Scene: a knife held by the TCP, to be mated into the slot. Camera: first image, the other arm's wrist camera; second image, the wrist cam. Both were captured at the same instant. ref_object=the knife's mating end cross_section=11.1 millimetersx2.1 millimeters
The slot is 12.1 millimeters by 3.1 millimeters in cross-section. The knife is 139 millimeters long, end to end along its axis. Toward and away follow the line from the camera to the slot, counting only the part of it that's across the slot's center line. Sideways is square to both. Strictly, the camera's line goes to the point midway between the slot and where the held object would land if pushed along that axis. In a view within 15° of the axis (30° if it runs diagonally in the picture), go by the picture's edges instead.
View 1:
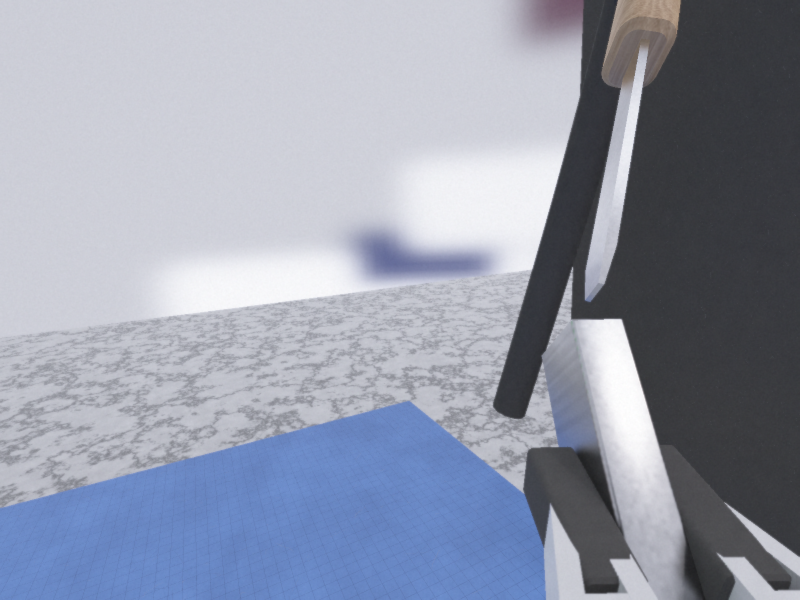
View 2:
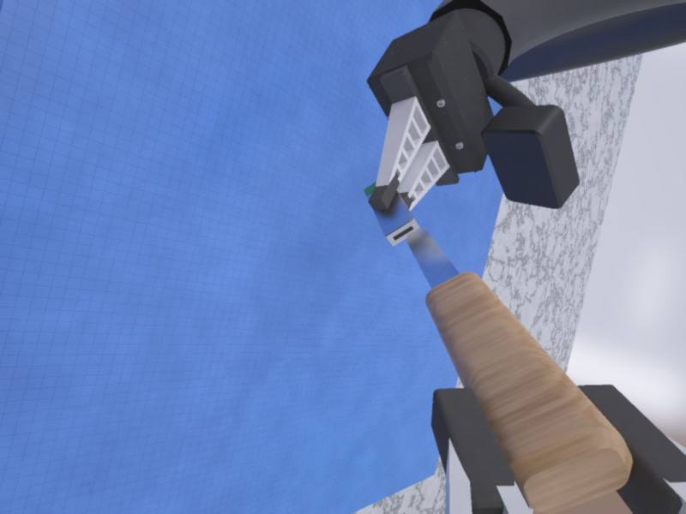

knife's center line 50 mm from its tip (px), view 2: (437, 268)
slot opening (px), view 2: (403, 233)

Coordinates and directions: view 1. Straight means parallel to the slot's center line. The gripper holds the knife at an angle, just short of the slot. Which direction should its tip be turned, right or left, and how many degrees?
Right, 20 degrees

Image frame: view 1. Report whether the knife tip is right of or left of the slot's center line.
right
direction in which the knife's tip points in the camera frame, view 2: [0.00, -0.35, 0.94]
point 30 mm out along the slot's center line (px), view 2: (422, 268)
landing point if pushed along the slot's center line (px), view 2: (409, 224)
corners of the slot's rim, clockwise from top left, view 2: (392, 237), (411, 225), (414, 229), (394, 240)
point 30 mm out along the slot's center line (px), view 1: (549, 216)
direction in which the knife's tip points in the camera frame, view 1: [-0.34, 0.85, -0.41]

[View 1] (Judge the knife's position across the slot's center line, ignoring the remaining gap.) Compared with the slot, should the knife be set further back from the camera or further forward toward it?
Further back

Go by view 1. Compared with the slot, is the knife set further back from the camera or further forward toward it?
Further forward
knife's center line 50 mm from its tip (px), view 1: (625, 118)
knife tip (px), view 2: (413, 232)

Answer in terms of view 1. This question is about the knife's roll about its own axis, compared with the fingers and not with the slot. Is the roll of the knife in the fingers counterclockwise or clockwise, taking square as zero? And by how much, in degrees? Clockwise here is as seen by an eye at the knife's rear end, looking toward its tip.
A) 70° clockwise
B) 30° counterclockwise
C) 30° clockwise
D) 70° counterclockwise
B
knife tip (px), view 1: (594, 292)
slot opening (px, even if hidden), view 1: (577, 338)
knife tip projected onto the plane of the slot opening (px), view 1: (603, 326)
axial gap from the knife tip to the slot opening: 7.1 mm
